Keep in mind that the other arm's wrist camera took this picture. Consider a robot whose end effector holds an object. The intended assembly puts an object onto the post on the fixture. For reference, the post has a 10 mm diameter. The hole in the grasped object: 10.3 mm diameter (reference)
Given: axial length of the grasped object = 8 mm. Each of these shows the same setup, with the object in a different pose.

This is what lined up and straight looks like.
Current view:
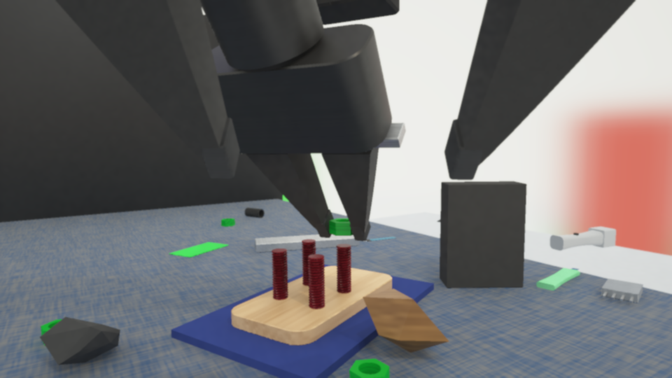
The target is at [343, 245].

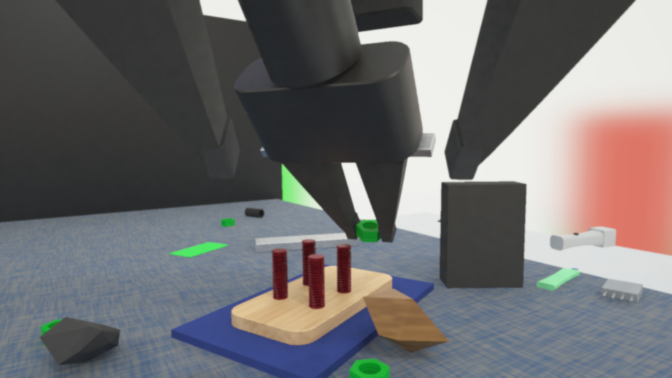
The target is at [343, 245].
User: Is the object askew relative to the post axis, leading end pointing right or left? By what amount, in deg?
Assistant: Left, 1.9°

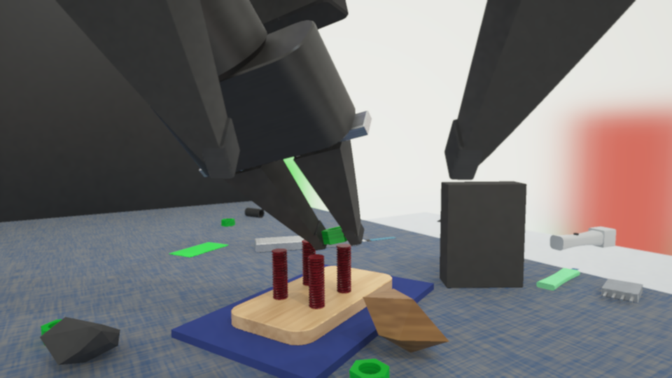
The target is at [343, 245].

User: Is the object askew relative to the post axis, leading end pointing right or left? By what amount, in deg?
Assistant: Right, 11.6°

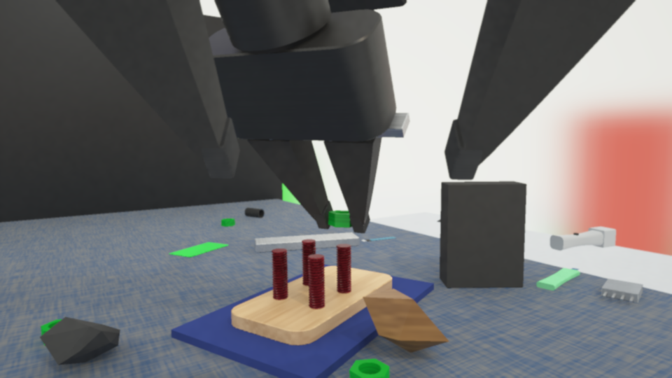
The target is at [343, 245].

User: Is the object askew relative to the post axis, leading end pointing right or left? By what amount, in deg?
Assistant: Left, 2.0°

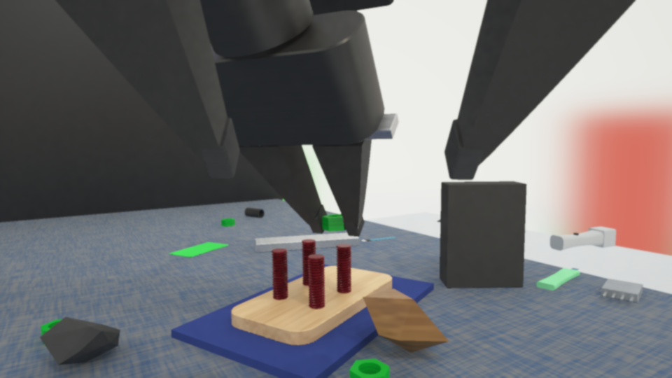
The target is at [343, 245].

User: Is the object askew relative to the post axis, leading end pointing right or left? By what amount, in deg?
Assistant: Right, 3.3°

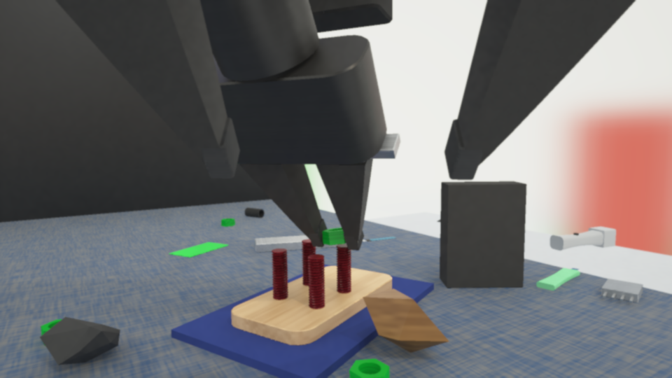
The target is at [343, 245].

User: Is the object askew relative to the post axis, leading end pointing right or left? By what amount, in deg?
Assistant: Right, 6.1°

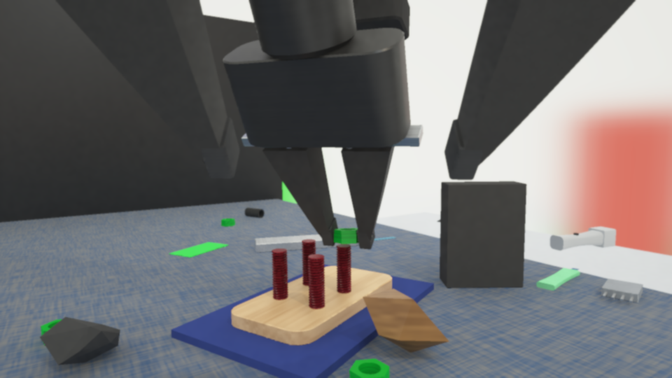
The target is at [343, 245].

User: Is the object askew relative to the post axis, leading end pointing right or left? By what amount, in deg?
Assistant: Right, 1.1°

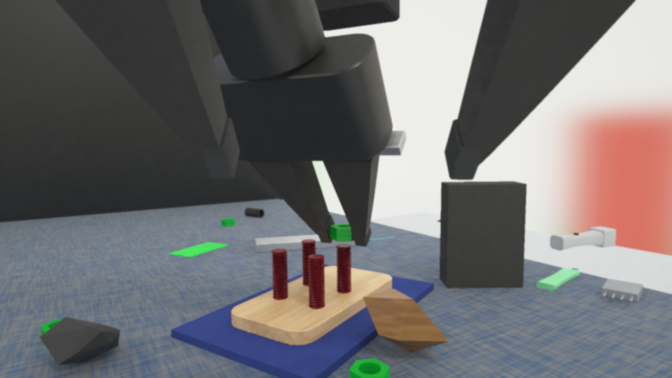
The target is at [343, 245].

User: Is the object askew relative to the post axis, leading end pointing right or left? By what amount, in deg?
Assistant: 0.0°
